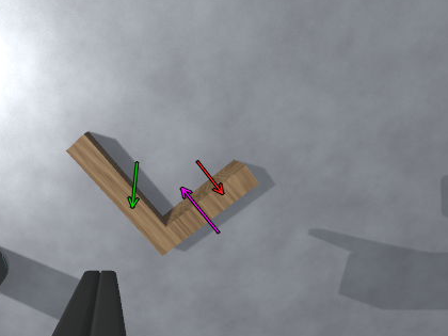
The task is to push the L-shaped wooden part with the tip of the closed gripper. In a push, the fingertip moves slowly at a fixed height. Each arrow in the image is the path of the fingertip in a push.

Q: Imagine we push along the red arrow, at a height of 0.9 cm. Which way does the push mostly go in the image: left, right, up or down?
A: down

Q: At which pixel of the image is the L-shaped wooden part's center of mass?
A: (158, 197)

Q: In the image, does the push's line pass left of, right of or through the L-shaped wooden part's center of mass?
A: Right of it

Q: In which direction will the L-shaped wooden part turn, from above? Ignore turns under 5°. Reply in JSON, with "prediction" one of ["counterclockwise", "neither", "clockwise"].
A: {"prediction": "clockwise"}
